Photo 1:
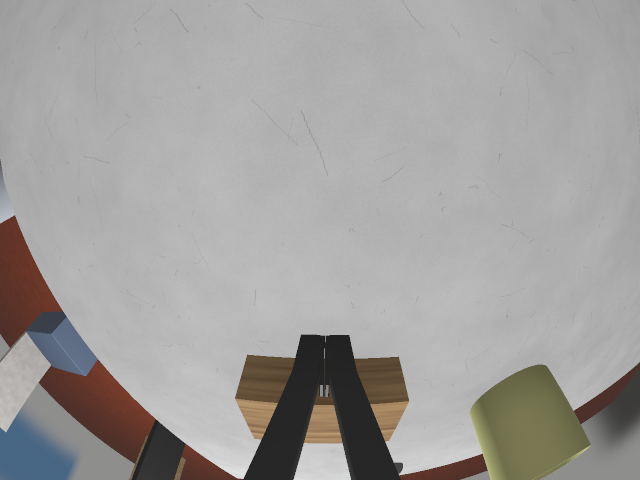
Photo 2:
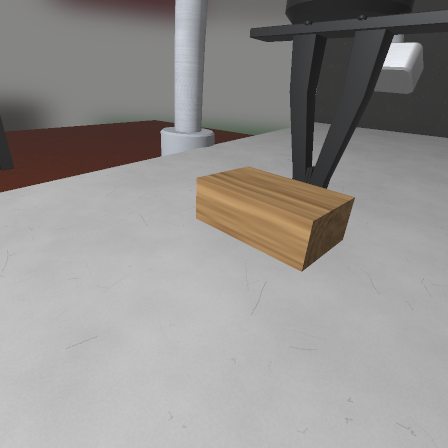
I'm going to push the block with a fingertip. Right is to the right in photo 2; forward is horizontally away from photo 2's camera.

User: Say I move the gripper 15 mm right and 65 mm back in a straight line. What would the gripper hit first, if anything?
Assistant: The block
